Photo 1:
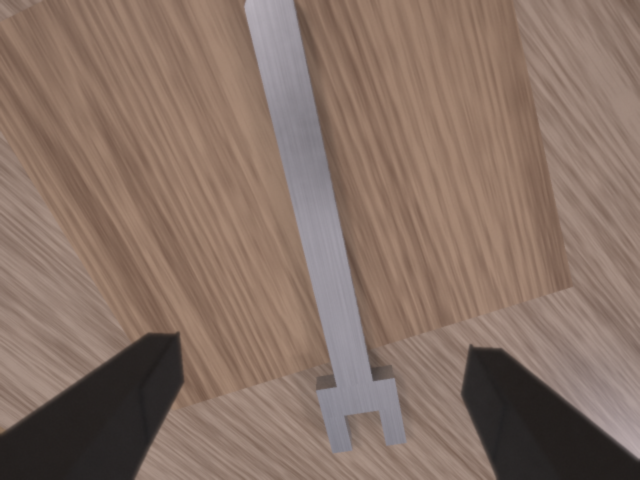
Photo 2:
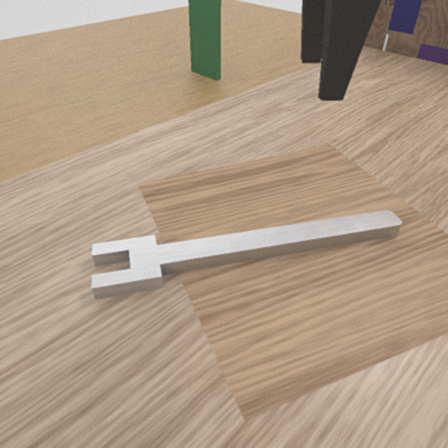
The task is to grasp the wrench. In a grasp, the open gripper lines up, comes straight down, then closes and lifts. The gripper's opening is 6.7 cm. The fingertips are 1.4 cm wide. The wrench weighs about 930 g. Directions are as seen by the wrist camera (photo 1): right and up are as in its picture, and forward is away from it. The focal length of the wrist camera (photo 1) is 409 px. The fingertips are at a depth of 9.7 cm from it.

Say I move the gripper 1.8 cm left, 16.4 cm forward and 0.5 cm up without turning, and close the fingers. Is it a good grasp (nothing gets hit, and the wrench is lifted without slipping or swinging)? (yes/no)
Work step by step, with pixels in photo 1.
Open fingertips: [239, 275] and [344, 279]
Their height above the table: 0.6 cm
Way in: a finger hits the wrench at [345, 295].
Answer: no

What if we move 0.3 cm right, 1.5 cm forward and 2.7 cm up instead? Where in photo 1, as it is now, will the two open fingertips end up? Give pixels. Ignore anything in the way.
[210, 244] and [454, 254]

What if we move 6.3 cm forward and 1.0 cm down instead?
[236, 336] and [407, 344]

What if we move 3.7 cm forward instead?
[220, 325] and [424, 333]

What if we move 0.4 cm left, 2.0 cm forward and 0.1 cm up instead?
[192, 334] and [425, 344]

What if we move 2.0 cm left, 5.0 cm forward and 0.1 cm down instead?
[173, 320] and [359, 328]
